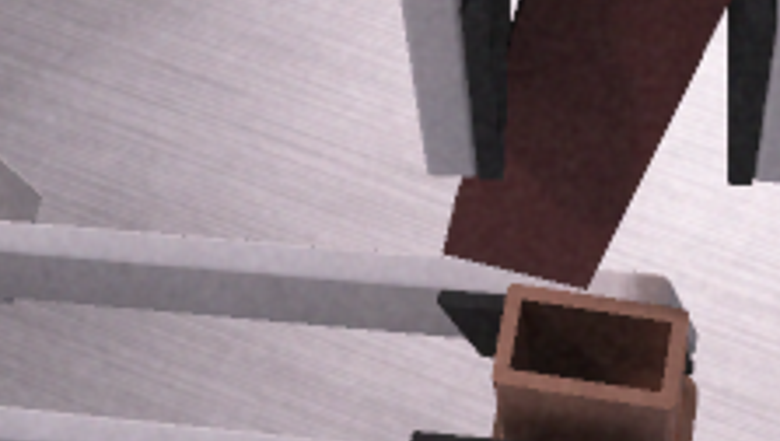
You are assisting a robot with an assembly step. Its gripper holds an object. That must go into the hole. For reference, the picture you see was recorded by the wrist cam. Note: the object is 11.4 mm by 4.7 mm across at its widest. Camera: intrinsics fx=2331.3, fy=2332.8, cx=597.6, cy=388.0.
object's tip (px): (520, 246)
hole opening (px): (591, 345)
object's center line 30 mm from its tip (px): (590, 71)
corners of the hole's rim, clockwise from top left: (521, 299), (672, 322), (661, 392), (508, 369)
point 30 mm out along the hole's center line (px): (585, 223)
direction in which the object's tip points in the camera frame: [-0.18, 0.32, 0.93]
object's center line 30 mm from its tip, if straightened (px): (500, 89)
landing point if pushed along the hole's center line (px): (530, 324)
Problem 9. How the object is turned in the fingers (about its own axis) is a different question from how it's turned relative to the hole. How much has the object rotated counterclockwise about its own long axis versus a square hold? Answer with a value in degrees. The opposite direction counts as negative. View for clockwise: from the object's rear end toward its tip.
-10
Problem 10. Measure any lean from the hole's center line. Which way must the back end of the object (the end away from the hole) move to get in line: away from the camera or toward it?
Toward it
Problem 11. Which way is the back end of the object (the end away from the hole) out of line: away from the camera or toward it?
Away from the camera
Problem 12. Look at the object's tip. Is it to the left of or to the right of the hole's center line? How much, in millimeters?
left, 5 mm
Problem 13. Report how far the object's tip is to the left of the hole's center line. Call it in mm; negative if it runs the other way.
5
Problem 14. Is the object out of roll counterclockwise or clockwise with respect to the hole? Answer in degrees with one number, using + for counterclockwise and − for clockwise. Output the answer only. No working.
-2
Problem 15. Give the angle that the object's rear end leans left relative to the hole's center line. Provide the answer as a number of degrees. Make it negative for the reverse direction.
-11
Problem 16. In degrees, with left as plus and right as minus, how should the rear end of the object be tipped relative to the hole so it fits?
+11°
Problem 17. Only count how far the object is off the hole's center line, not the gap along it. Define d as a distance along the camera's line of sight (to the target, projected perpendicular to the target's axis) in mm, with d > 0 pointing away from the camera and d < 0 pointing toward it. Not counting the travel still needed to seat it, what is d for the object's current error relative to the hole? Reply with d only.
2
